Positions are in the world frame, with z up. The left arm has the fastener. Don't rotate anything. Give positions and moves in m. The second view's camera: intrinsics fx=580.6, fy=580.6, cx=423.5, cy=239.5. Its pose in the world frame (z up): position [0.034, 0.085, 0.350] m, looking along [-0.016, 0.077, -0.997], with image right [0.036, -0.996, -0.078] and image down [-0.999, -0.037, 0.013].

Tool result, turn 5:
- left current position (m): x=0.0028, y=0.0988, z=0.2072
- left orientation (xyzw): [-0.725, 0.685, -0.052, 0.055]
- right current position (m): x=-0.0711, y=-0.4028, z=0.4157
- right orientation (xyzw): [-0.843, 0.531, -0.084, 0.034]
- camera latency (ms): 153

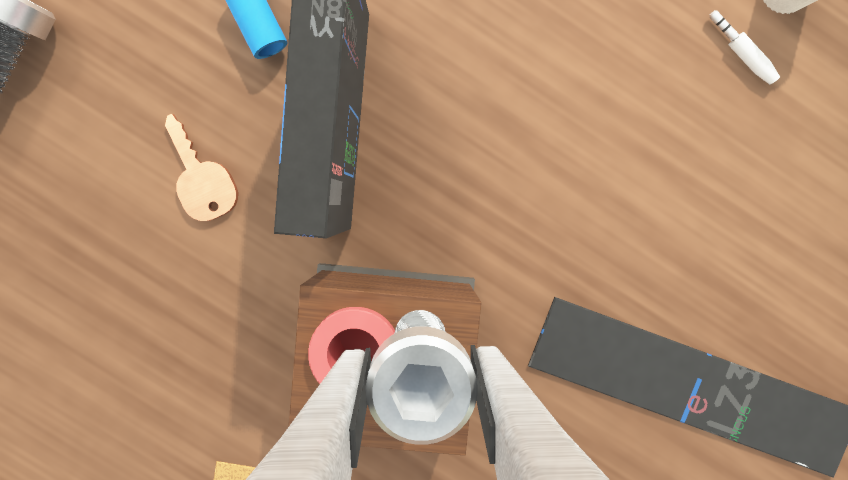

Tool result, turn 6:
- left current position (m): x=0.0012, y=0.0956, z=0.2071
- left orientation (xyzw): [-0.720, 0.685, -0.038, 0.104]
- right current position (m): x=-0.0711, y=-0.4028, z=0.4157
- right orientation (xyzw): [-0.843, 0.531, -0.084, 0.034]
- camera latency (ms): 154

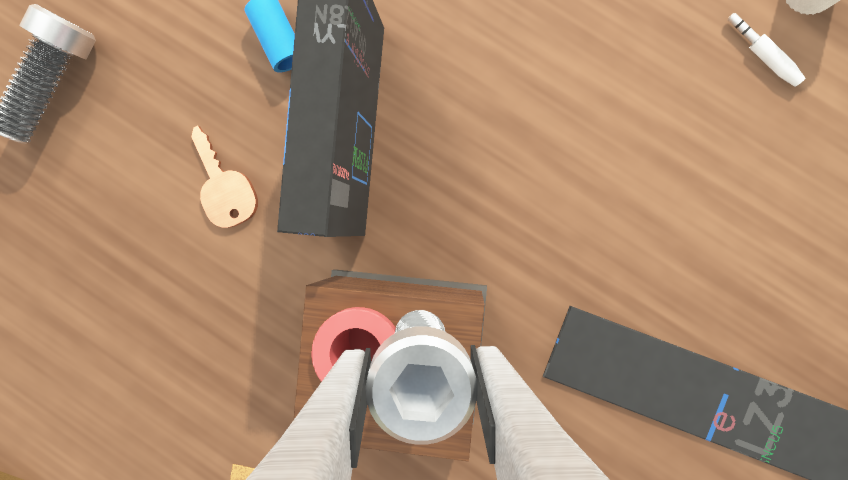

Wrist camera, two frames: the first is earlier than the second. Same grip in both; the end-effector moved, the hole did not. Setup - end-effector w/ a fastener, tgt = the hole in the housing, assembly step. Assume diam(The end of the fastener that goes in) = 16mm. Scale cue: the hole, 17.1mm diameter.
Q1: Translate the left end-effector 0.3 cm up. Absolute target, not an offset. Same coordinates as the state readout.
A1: x=0.0012, y=0.0956, z=0.2101
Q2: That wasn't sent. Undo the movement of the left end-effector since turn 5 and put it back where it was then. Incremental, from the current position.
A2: x=0.0016, y=0.0032, z=0.0001
